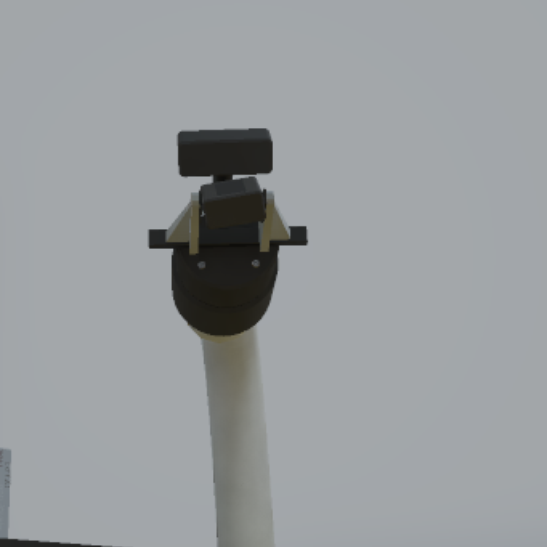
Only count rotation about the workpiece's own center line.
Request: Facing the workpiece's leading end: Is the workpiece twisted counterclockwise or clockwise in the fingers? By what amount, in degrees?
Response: 9° counterclockwise
